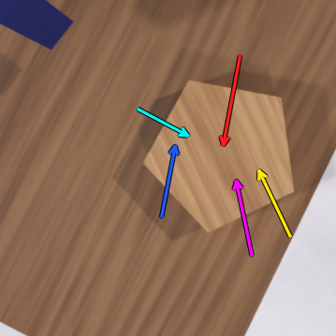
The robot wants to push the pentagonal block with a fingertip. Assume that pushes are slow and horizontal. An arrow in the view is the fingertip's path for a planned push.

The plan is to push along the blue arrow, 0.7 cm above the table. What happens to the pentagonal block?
It slides, and turns clockwise by about 25° (seen from above).
